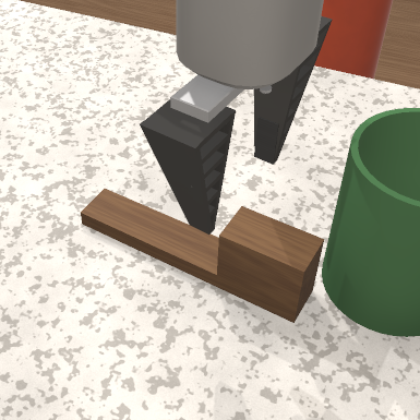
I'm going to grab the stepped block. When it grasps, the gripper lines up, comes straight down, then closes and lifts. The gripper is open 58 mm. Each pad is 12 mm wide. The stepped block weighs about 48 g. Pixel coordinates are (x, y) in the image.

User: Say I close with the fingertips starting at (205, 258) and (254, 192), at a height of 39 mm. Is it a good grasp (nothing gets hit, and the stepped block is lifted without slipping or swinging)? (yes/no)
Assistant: yes
